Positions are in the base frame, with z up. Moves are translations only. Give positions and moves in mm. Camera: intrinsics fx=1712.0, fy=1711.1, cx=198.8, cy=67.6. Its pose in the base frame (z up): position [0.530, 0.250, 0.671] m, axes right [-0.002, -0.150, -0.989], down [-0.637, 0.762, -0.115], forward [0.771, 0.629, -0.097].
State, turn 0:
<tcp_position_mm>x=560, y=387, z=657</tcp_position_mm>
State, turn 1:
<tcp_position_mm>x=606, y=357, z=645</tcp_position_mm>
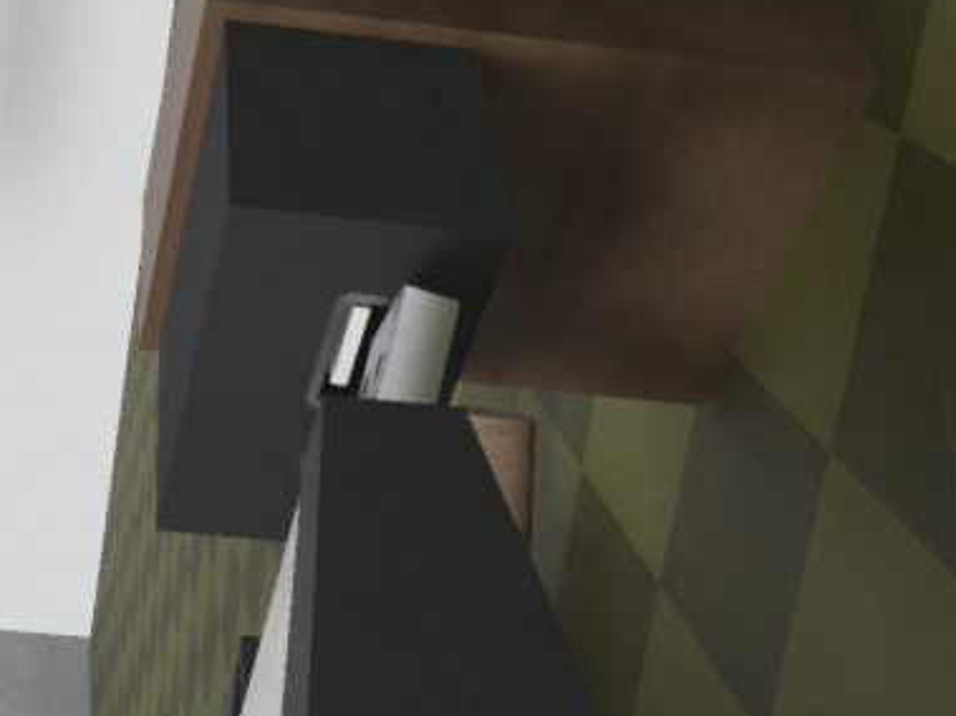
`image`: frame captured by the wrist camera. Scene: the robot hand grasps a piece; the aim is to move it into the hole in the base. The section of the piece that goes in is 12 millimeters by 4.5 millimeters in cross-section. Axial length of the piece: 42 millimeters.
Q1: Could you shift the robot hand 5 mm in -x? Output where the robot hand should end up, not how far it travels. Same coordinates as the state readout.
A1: x=601, y=357, z=645
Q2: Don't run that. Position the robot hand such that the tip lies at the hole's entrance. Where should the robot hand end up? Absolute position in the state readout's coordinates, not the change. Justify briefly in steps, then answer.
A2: Now at x=606, y=357, z=645
Move by x=3, y=8, z=3
x: 606 + 3 = 609
y: 357 + 8 = 365
z: 645 + 3 = 648
Answer: x=609, y=365, z=648
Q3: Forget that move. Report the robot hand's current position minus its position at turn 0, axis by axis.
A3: x=46, y=-30, z=-12
